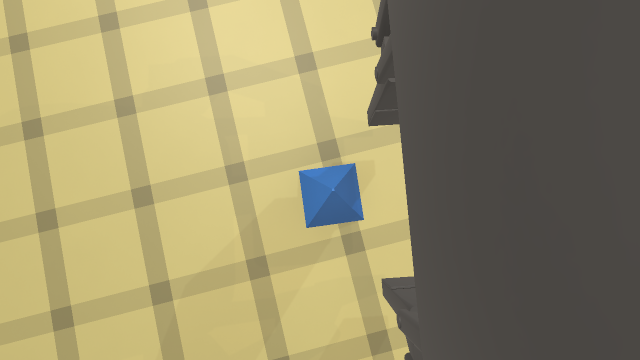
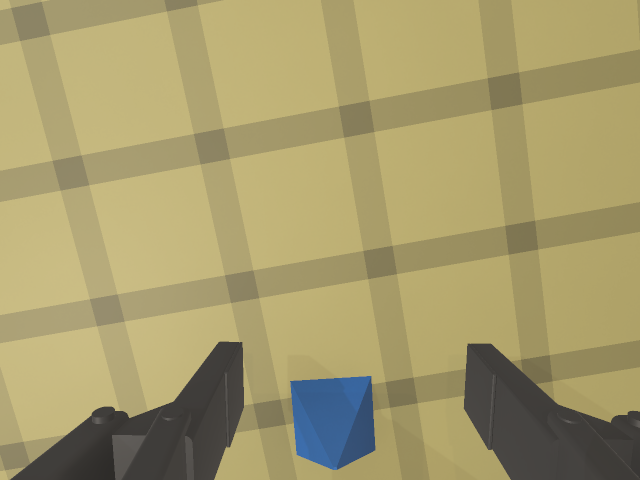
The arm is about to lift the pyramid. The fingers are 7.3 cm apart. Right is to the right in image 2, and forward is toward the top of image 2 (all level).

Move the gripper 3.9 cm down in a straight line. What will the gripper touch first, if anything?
The table
